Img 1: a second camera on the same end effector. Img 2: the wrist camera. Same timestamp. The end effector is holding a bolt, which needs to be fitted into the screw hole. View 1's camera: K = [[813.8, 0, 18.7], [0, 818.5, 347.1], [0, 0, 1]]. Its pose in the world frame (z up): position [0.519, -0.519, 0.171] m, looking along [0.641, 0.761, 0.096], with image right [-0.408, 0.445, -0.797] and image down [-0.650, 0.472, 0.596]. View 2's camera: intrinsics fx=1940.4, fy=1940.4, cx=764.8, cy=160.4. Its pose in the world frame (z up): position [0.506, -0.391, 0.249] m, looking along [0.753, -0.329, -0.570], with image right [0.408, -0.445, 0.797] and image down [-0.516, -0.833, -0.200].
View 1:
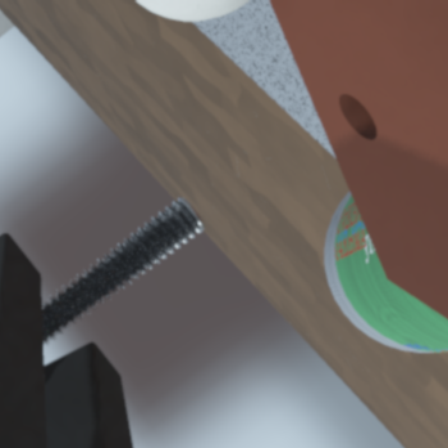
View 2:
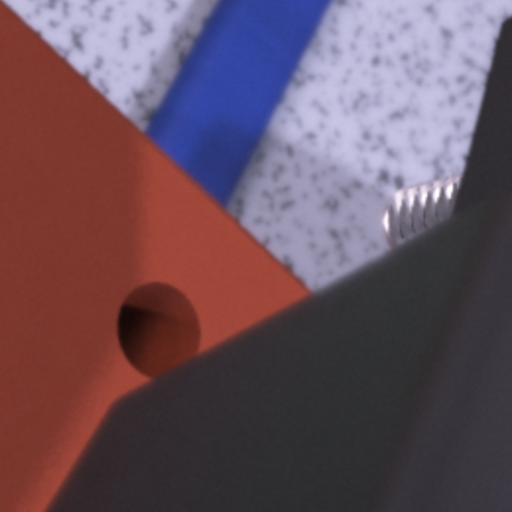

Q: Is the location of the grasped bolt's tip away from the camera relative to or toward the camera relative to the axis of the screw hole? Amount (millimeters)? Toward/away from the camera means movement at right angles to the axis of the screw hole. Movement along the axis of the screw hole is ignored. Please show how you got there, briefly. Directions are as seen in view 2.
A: View 2: tip at (412, 228), screw hole at (159, 330)
View 1: tip at (192, 212), screw hole at (357, 117)
Let g be the gap along the axis, d the offset away from view 2's camera, and s the offset downward in view 2
s ≈ -2.7 mm
In view 2 it looks 17.9 mm out along the axis: 0.61 g + 0.8 d + 0.01 s = 17.9
In view 1 it looks 24.0 mm out along the axis: 0.93 g + 0.09 d - 0.35 s = 24.0
Solving: g = 24.4 mm, d = 3.8 mm
=> 3.8 mm away
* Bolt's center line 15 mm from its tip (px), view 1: (107, 276)
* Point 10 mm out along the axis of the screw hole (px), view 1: (296, 163)
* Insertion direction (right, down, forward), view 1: [0.80, -0.60, -0.10]
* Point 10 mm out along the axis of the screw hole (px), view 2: (245, 309)
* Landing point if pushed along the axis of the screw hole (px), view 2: (193, 285)
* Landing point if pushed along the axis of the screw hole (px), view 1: (335, 105)
